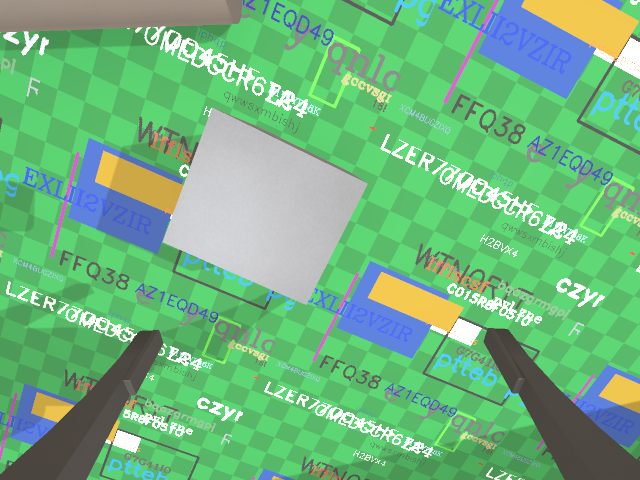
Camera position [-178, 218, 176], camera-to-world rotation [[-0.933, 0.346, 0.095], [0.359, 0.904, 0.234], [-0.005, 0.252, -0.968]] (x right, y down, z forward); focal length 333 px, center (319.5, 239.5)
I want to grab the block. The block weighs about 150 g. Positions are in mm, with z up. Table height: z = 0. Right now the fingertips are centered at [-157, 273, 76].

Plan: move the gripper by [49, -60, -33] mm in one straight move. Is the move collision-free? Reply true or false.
false

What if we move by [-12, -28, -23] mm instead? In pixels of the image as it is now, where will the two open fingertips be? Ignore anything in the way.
[184, 230] and [469, 228]

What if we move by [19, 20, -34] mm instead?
[179, 346] and [417, 345]

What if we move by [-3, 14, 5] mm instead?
[181, 376] and [510, 374]

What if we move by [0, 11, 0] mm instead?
[176, 362] and [492, 360]

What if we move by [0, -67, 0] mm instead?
[52, 140] and [427, 137]

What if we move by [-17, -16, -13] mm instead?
[199, 263] and [502, 261]

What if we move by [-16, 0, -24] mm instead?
[224, 291] and [495, 290]
